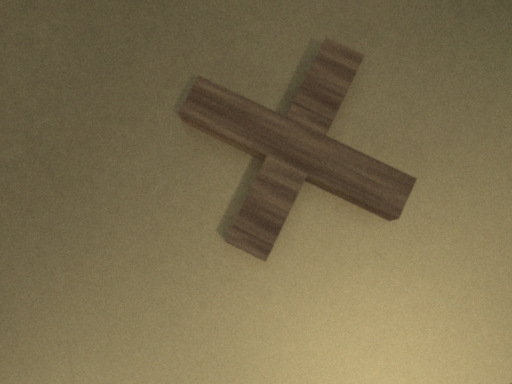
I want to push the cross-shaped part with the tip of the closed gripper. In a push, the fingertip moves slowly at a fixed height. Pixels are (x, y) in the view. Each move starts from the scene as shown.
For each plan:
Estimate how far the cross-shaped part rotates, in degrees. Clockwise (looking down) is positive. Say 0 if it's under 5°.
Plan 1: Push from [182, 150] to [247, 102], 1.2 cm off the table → 25
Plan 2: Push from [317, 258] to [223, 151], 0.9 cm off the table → 46
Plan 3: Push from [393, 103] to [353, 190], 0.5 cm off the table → 20
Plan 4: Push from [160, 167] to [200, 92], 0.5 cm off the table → 18
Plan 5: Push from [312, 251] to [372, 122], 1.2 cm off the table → -40
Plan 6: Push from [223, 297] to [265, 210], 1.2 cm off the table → 0
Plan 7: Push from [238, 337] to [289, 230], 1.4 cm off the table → 0
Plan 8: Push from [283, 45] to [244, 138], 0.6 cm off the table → -21
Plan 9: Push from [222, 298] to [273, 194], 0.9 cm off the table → 0
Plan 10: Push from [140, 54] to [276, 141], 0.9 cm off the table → 0
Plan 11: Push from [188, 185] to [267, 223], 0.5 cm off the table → -20
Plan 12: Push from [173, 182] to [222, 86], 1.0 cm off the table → 25
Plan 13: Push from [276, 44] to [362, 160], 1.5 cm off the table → 47
